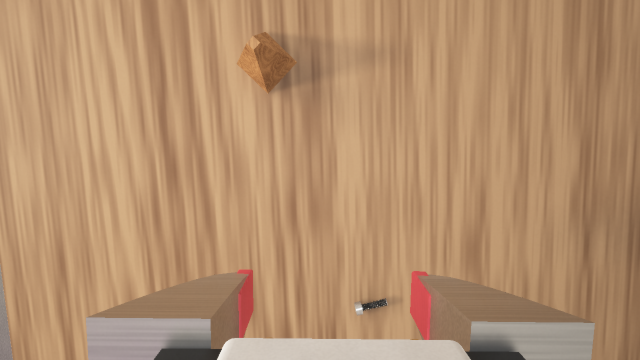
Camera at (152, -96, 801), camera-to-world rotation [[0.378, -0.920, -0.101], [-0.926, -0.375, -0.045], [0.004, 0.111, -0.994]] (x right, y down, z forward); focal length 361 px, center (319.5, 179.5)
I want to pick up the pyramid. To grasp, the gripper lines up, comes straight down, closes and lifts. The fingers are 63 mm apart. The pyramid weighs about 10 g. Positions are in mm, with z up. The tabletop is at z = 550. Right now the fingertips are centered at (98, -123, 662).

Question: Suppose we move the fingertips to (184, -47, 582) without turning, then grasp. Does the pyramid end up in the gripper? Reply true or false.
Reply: true

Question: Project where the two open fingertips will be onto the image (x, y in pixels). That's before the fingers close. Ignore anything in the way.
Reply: (208, 55) and (315, 57)

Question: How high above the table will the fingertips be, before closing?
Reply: 32 mm
